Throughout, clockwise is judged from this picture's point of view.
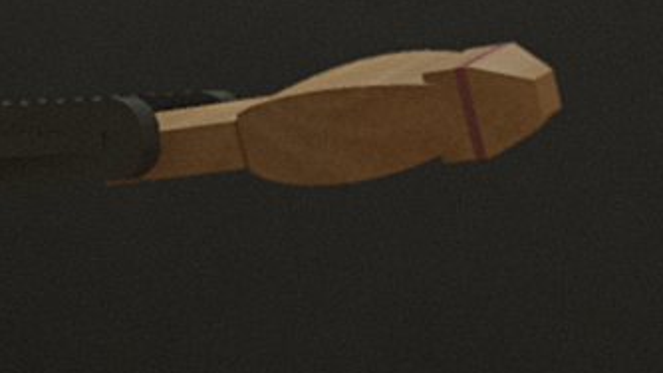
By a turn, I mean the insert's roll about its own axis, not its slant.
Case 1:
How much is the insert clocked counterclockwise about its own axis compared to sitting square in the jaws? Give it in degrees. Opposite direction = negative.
13
